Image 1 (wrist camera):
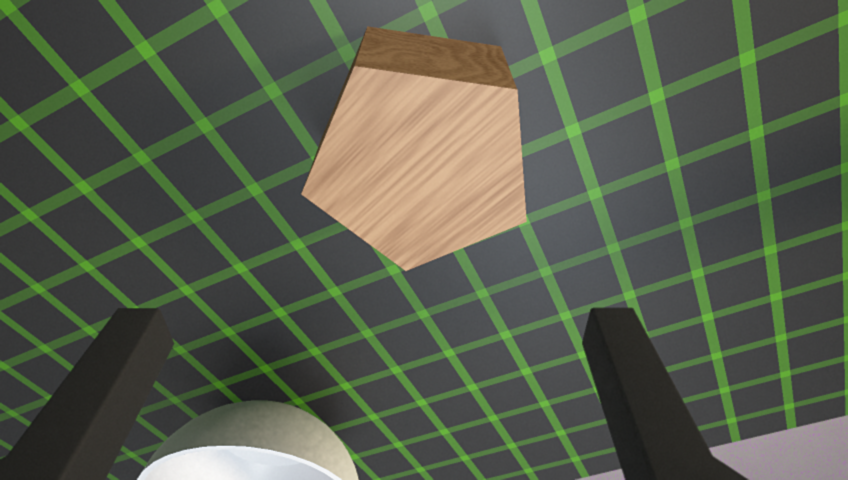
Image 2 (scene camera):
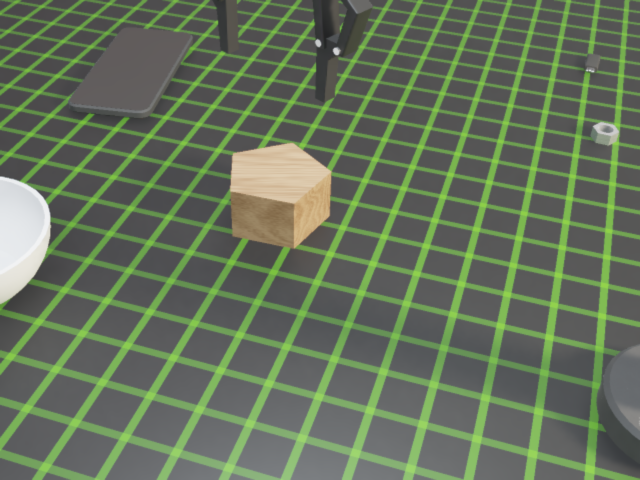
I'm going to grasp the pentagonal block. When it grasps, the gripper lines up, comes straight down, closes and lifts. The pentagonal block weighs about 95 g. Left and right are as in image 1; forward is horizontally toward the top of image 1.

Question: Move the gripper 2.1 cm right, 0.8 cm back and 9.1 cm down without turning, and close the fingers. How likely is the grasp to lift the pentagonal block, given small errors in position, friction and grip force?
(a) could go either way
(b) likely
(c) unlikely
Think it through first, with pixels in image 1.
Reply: Open fingertips: (336, 152) and (577, 151)
Their height above the table: 2.4 cm
Way in: a finger hits the pentagonal block at (304, 186).
Answer: c

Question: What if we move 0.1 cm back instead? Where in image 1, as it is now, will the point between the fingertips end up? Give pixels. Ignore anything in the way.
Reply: (376, 330)

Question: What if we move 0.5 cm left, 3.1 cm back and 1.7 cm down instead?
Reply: (367, 363)

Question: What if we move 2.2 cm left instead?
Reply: (268, 326)
